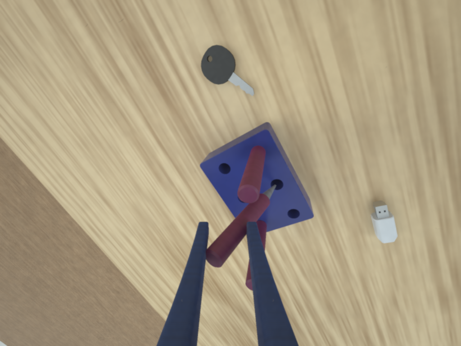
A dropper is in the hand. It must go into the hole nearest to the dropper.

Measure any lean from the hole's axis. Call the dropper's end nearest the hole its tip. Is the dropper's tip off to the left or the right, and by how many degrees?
The right, 21°

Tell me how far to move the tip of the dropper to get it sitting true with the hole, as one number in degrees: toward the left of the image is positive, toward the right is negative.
21°

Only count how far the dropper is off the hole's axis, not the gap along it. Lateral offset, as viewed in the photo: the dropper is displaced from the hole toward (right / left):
Left
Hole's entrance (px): (276, 184)
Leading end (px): (275, 185)
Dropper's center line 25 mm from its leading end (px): (261, 201)
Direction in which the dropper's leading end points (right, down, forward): [0.54, -0.41, 0.73]
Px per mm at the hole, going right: 1.3
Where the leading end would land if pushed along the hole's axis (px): (275, 184)
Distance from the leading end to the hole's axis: 1.3 mm
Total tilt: 21°
